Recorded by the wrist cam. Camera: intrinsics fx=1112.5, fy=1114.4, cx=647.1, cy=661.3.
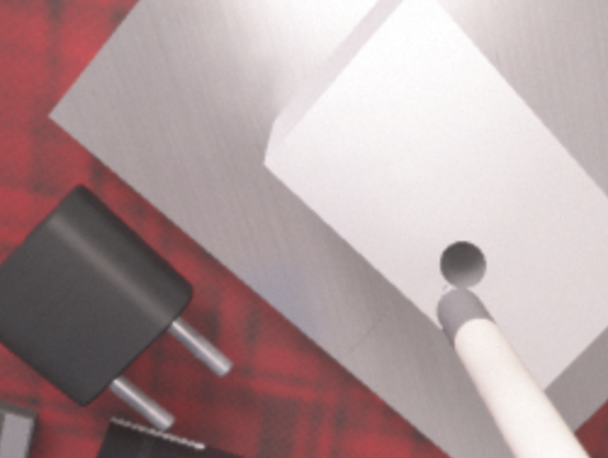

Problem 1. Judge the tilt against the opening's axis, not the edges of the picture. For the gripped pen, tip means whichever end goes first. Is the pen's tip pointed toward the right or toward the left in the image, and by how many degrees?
Toward the left, 5°
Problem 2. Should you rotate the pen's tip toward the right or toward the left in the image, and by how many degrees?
Toward the right, 5°
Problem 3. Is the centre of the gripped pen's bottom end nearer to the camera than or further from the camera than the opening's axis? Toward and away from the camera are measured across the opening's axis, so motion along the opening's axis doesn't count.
Further
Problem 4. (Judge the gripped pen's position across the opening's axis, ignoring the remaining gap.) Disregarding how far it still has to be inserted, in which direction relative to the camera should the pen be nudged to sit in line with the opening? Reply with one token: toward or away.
toward
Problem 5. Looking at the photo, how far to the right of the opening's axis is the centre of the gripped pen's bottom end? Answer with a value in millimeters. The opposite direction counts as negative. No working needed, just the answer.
-4
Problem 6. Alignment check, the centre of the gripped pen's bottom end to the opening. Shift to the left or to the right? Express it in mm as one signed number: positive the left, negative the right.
-4
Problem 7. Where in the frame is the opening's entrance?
[463, 265]
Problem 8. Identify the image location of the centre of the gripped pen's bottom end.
[445, 288]
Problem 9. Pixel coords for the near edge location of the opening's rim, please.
[455, 241]
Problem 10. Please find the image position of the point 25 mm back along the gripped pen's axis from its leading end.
[470, 329]
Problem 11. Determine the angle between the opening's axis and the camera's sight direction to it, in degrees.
16
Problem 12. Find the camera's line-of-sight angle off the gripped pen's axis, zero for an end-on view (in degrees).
17
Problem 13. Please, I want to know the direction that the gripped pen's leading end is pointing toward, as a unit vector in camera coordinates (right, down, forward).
[-0.31, -0.54, 0.78]
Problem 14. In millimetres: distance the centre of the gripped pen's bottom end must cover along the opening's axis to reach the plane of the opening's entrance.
5 mm
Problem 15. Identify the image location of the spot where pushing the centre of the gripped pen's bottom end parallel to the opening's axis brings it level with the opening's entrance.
[443, 281]
